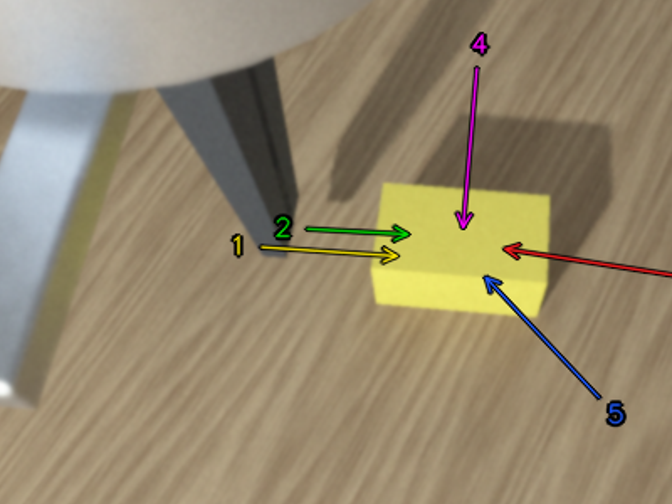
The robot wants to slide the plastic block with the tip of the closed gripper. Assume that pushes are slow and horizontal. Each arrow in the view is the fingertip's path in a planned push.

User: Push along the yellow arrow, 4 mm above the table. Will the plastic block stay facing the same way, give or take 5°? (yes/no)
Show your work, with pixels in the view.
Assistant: The push goes from (261, 247) to (396, 256).
In the view, it goes mostly right.
The center of mass is at (461, 251). Projected to the push's height, it's at (460, 260).
The push's line passes through the center of mass.
Pushing right, through the center of mass, slides it with almost no turn.
Answer: yes
